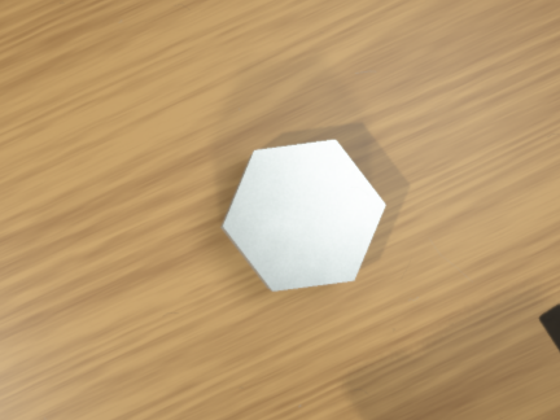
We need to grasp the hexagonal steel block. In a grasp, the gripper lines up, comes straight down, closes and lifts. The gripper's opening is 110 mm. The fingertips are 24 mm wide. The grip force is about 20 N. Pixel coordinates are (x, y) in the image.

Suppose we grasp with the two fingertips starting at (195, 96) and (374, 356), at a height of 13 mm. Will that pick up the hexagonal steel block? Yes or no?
Yes
